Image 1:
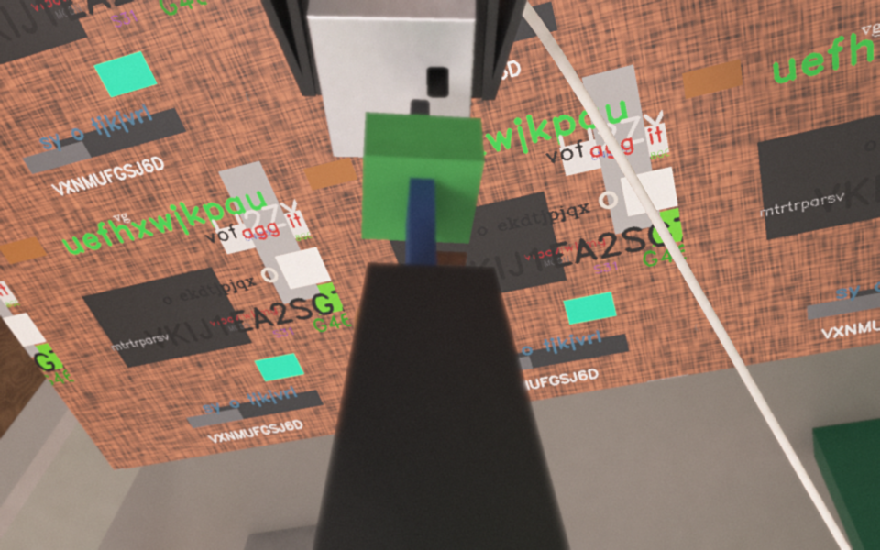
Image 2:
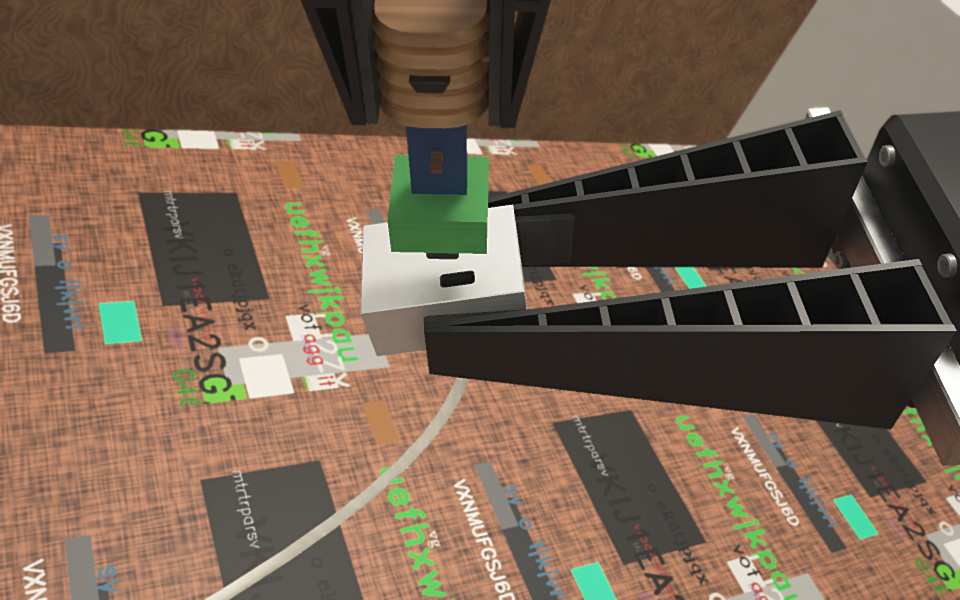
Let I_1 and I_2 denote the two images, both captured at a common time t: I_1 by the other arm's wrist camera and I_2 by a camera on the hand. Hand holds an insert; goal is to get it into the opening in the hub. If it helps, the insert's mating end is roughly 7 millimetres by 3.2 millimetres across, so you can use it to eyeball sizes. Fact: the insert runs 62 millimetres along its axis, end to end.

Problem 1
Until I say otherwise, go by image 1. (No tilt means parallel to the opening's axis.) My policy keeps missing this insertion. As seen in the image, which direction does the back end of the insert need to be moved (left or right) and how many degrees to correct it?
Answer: Left, 2 degrees
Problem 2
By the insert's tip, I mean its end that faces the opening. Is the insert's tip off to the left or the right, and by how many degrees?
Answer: The left, 2°
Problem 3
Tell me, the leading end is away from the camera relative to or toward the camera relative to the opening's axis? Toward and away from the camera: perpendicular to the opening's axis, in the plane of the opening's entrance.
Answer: Away
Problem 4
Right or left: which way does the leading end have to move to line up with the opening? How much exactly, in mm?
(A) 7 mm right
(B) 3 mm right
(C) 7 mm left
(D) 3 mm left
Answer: B
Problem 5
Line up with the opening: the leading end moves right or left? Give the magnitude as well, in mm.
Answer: 3 mm right
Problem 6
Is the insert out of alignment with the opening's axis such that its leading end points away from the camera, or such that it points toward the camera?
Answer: Away
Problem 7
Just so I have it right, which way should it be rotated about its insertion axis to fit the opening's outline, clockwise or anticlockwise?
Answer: Anticlockwise
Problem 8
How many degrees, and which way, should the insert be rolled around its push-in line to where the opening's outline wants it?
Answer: 5° counterclockwise.
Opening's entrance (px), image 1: (437, 82)
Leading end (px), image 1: (418, 114)
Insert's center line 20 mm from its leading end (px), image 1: (419, 201)
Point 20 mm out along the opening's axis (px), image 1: (434, 177)
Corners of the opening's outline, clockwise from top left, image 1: (427, 66), (448, 67), (448, 97), (427, 97)
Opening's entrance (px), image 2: (457, 279)
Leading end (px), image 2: (442, 253)
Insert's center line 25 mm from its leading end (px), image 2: (438, 169)
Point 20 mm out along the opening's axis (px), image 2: (441, 213)
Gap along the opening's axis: 5 mm
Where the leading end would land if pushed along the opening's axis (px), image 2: (446, 269)
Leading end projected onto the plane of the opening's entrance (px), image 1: (420, 91)
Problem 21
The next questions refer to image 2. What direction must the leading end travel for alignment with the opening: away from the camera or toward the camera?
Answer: Toward
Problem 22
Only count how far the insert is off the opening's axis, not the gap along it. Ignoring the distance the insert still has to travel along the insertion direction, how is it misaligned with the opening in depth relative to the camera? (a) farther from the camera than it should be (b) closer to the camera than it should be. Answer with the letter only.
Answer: a
